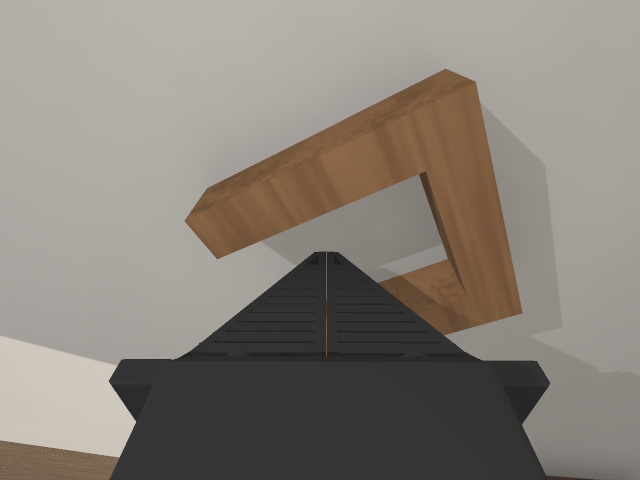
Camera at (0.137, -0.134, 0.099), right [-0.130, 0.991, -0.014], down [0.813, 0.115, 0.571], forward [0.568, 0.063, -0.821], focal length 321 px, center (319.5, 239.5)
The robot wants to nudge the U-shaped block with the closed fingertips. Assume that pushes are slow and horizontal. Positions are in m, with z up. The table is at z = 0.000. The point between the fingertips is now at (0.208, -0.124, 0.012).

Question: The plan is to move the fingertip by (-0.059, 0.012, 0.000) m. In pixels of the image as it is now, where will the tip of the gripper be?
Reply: (408, 89)

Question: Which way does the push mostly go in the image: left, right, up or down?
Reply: up

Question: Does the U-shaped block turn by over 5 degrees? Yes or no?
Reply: Yes

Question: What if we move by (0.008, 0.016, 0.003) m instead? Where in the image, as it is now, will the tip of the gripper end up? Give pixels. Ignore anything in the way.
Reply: (368, 291)

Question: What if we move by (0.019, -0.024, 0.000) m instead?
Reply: (255, 297)

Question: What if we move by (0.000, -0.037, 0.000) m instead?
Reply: (220, 253)
